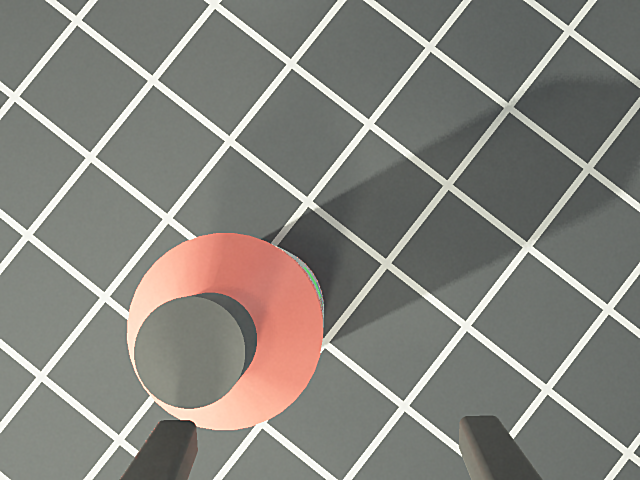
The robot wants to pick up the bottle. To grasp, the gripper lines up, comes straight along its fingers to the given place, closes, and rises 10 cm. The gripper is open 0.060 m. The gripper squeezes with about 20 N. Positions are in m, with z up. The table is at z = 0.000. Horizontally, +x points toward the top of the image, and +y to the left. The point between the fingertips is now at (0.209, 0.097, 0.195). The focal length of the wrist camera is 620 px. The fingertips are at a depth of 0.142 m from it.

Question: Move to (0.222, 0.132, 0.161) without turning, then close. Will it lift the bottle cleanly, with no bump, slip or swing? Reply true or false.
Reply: true

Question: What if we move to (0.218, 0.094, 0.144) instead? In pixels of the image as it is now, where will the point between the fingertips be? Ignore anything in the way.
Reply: (337, 364)

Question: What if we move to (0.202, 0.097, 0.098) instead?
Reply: (326, 386)
